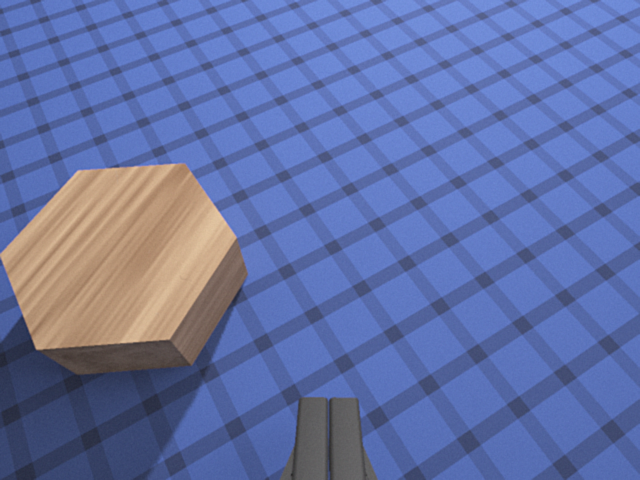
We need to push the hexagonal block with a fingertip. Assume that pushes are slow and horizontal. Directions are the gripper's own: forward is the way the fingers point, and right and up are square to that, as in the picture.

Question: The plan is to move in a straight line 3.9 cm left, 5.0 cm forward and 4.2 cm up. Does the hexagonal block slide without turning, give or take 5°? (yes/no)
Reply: no

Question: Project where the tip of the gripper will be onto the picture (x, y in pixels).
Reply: (220, 222)

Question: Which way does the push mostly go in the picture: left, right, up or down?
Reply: up

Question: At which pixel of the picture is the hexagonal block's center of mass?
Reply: (133, 265)
